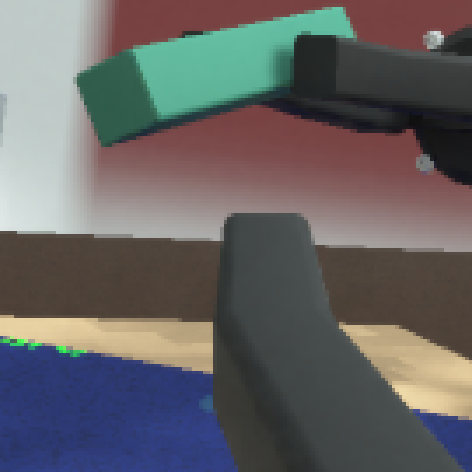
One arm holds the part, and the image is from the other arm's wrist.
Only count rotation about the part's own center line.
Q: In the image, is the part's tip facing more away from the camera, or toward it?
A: toward
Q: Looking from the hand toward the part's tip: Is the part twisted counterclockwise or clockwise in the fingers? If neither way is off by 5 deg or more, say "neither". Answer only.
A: clockwise
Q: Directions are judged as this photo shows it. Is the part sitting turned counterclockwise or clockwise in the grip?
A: counterclockwise
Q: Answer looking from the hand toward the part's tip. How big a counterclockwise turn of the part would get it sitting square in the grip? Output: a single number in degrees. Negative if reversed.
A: 24
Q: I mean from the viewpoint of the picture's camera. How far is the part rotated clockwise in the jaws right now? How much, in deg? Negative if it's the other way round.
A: -24
